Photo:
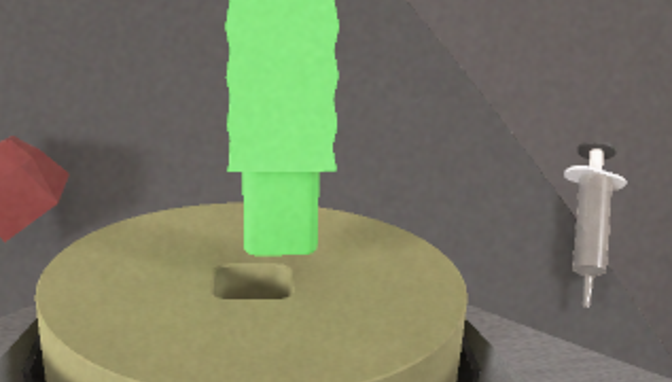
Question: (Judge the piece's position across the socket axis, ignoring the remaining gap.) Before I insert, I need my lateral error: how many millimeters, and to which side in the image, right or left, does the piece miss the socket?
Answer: 4.0 mm, right
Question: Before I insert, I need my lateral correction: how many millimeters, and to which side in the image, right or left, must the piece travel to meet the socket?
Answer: 4.0 mm, left
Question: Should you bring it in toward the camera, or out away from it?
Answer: In toward the camera
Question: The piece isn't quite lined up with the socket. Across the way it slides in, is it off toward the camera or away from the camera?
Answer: away
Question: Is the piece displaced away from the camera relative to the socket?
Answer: Yes
